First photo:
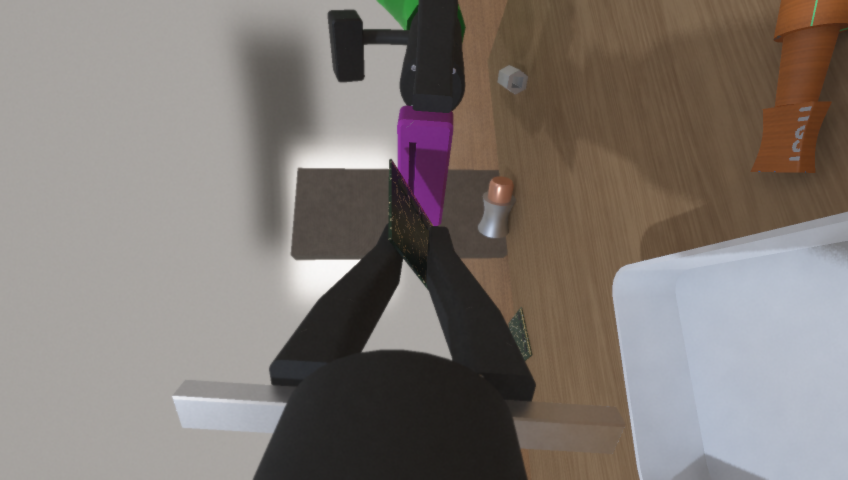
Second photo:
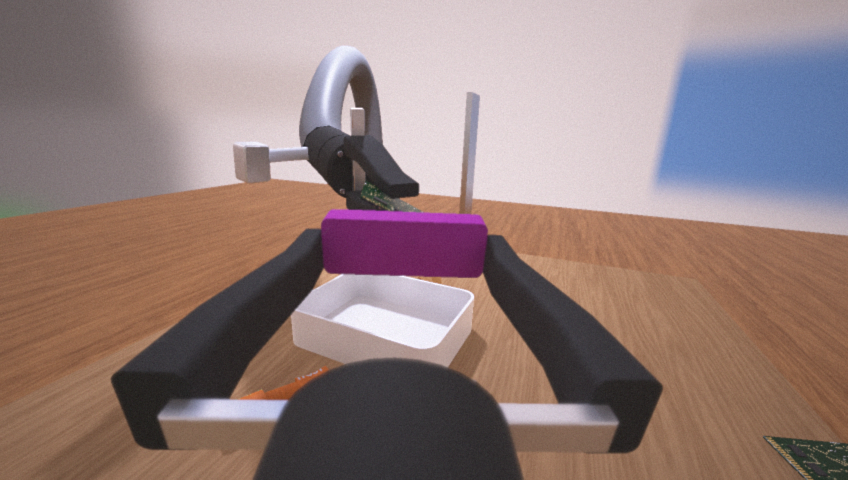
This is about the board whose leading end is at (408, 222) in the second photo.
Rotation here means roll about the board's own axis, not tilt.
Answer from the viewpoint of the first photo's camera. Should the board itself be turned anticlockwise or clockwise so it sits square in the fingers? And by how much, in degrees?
Clockwise, 28 degrees
